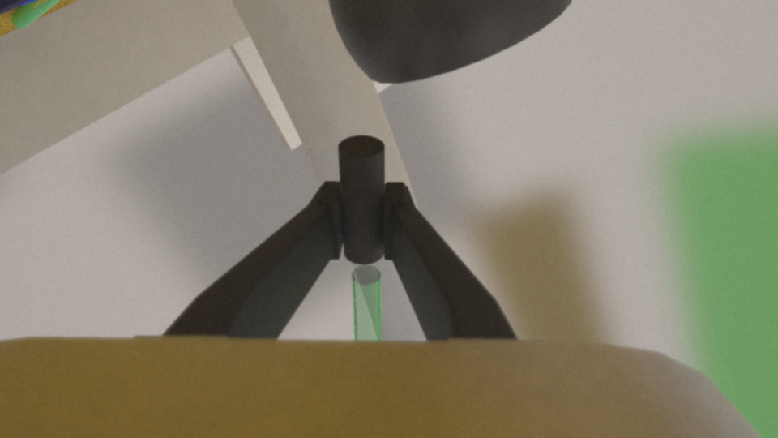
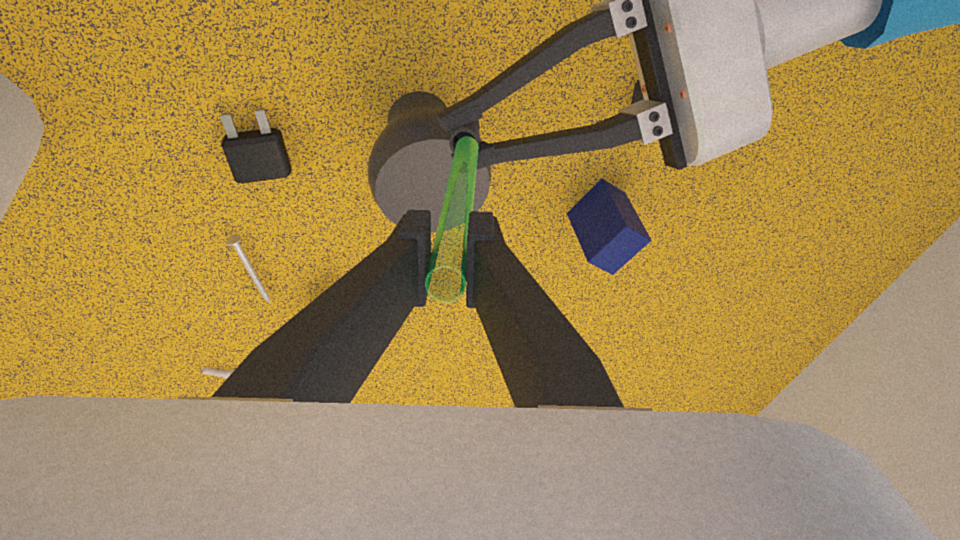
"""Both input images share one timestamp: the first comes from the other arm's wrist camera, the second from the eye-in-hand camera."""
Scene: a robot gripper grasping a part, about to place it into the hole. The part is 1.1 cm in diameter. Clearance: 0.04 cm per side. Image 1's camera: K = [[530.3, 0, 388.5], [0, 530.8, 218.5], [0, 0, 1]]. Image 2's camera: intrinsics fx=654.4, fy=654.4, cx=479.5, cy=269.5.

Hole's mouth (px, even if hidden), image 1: [364, 251]
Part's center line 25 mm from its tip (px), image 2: [465, 160]
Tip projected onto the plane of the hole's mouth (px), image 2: [467, 143]
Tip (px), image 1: [366, 274]
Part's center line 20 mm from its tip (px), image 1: [367, 312]
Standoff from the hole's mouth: 9.8 mm
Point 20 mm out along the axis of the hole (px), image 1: [365, 291]

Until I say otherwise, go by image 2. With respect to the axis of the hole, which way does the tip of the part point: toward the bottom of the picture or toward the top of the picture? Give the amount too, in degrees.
0.3° up

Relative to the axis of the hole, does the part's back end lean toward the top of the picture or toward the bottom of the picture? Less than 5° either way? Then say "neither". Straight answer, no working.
neither
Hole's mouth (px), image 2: [464, 143]
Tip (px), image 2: [467, 147]
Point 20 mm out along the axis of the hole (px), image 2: [462, 152]
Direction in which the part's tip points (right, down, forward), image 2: [0.02, -0.40, 0.92]
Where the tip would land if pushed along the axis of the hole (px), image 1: [365, 254]

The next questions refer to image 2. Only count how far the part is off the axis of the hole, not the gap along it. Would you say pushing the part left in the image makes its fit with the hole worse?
No

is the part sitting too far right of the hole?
yes
